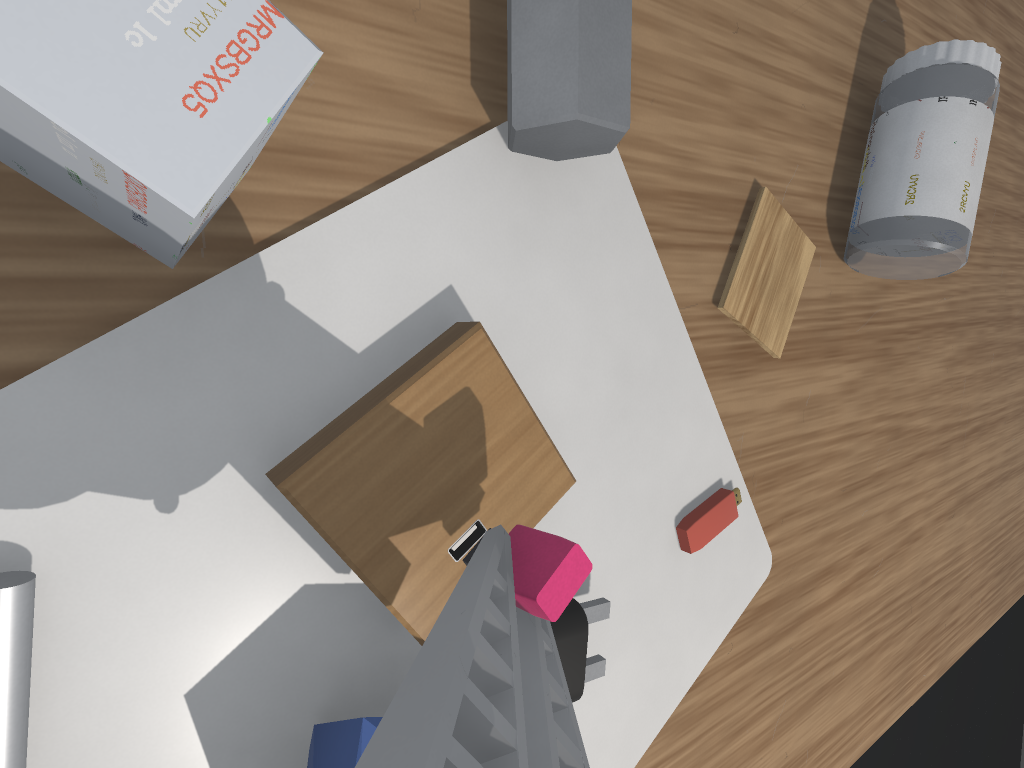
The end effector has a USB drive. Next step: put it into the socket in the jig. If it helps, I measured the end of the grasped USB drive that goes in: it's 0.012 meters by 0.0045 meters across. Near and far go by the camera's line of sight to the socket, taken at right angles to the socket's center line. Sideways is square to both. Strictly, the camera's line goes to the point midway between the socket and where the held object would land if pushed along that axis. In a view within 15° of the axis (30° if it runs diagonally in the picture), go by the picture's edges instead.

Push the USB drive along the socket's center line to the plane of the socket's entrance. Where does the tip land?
(465,539)
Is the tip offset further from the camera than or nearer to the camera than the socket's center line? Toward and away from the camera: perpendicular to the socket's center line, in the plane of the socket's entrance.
Nearer
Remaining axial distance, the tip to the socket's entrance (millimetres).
9 mm
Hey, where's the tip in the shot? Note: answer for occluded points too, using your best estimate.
(480,548)
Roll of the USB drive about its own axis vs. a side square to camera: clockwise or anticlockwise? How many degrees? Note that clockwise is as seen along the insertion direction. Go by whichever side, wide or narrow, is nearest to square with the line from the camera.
25° clockwise
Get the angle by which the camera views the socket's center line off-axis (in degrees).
35
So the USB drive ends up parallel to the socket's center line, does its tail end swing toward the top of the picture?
No
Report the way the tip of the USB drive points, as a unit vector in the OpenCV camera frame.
[-0.60, 0.02, 0.80]
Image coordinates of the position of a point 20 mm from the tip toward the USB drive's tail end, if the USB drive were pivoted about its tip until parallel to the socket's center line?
(520,575)
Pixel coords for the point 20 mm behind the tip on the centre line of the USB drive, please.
(524,566)
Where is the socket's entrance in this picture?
(467,540)
